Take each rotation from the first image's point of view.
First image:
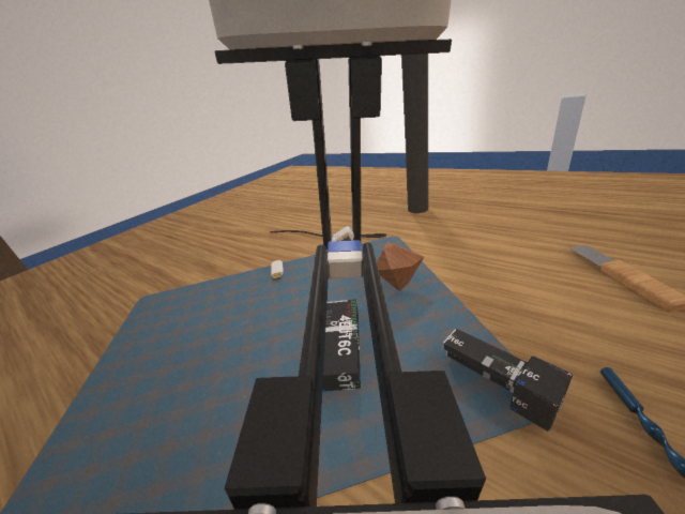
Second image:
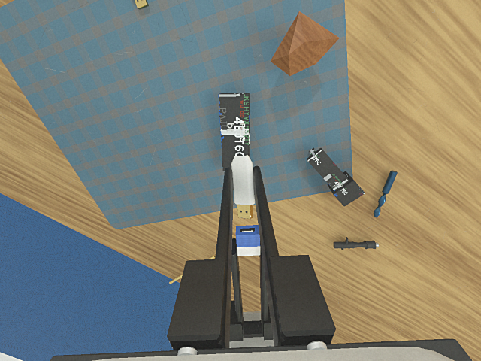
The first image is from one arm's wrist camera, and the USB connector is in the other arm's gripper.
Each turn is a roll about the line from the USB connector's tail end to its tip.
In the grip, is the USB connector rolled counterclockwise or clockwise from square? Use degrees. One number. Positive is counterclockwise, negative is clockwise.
+31
